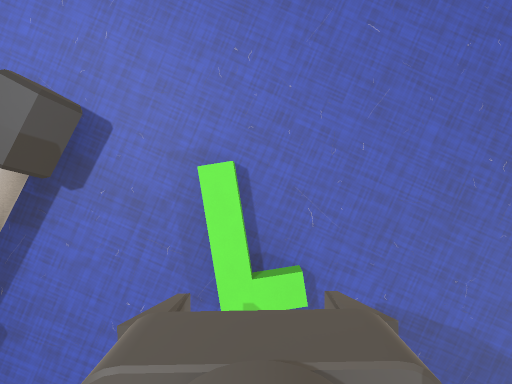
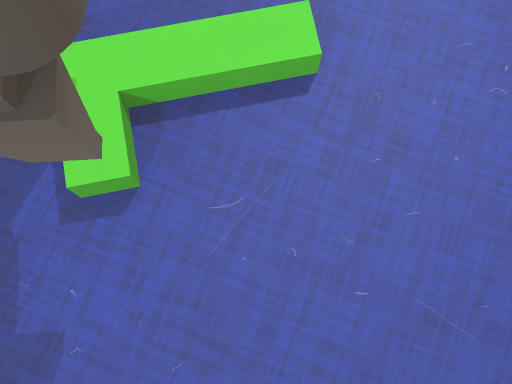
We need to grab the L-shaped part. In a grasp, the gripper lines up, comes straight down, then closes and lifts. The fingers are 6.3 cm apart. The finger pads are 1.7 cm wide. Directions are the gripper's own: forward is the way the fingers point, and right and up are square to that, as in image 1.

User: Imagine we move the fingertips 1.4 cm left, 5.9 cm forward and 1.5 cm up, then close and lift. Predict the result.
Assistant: It's held firmly, and lifts cleanly.

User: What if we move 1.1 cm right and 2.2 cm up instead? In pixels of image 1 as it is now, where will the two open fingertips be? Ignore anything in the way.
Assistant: (213, 263) and (347, 261)

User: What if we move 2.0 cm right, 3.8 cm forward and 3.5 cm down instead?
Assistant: (239, 343) and (346, 341)

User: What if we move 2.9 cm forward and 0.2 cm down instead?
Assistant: (200, 294) and (313, 292)

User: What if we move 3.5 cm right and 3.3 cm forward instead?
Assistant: (263, 287) and (373, 285)
